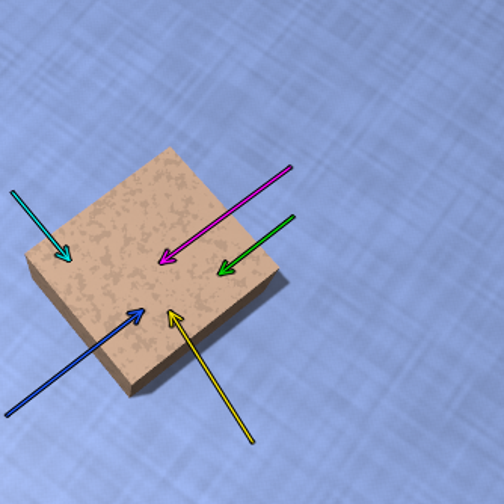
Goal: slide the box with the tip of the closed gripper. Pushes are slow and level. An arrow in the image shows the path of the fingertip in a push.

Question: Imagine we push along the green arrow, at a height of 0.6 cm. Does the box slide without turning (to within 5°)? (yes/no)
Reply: no

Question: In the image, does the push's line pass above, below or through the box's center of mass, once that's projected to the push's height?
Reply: Below it

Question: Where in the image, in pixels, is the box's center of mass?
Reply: [149, 273]

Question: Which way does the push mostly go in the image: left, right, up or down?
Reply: left

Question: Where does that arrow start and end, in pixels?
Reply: From [292, 216] to [219, 274]
